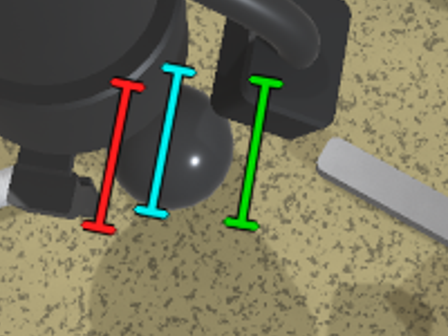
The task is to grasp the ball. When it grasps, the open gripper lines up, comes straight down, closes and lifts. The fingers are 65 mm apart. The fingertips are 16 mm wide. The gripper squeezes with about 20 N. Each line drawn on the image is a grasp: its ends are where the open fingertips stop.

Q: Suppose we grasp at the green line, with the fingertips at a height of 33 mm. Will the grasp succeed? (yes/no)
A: no
